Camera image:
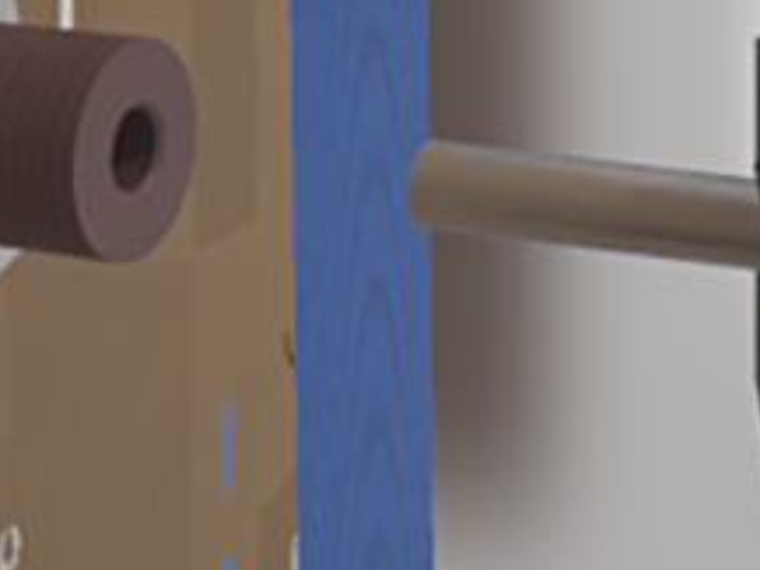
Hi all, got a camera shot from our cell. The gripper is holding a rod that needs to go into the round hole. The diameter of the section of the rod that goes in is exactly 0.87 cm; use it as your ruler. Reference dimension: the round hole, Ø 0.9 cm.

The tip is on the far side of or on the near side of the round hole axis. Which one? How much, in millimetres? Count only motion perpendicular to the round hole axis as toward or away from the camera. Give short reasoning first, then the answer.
Tip at x=426, y=183, round hole at x=138, y=150
Gap along the axis ≈ 31.8 mm
Pushed straight in, it lands at x=142, y=148
Its miss has a component of 3.1 px to the far side
Scale that way ≈ 5.04 px/mm
Offset = 3.1 / 5.04 = 0.6 mm
So: far side, 0.6 mm
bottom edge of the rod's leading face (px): x=420, y=227
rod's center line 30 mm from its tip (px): x=721, y=220
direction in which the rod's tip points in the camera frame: [-0.95, -0.09, 0.29]
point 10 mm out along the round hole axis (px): x=225, y=161
